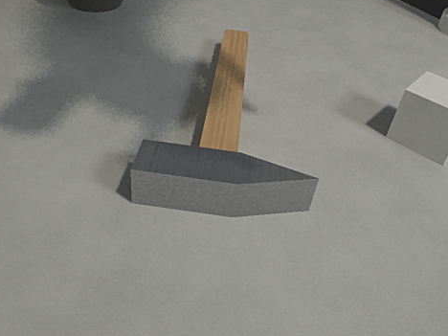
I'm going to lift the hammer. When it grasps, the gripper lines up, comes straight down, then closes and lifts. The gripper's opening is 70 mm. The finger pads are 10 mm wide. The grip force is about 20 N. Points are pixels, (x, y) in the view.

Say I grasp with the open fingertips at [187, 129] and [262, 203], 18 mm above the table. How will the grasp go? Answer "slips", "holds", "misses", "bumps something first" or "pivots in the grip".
holds
